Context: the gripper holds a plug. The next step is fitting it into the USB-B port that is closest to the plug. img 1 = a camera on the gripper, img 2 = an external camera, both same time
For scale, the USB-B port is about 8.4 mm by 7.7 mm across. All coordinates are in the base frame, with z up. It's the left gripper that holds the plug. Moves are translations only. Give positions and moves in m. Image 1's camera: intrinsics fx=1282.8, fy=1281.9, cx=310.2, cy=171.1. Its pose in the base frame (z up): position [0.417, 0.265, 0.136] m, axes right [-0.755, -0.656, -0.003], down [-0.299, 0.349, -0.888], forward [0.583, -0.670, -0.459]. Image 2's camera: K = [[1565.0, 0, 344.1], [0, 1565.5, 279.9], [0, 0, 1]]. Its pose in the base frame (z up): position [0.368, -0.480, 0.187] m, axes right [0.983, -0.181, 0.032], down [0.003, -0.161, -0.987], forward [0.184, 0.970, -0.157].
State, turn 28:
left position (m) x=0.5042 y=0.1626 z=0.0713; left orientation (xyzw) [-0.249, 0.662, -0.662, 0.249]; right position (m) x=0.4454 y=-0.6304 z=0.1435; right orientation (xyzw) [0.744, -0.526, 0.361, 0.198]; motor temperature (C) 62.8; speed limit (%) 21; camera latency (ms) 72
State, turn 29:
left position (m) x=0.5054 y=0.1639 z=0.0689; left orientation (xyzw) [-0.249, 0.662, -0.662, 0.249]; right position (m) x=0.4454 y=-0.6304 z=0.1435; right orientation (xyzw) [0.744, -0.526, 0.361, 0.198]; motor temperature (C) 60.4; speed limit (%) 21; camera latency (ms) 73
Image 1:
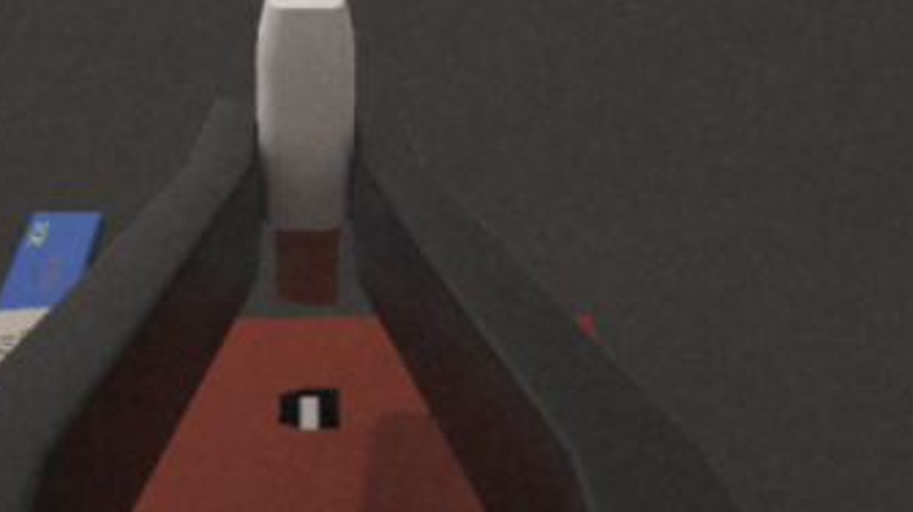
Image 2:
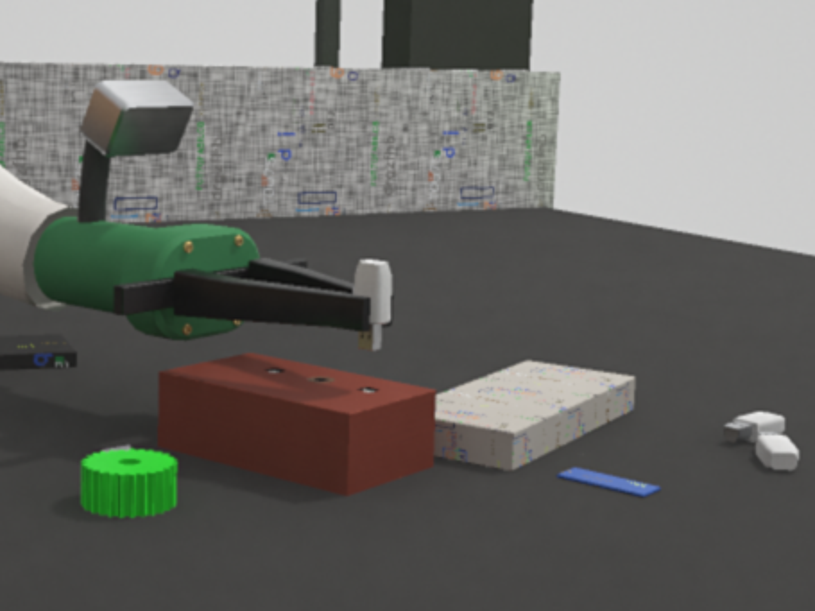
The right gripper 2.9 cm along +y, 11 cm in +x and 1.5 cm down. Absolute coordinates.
x=0.5554 y=-0.6014 z=0.1285
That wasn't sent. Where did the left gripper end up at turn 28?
x=0.5042 y=0.1626 z=0.0713
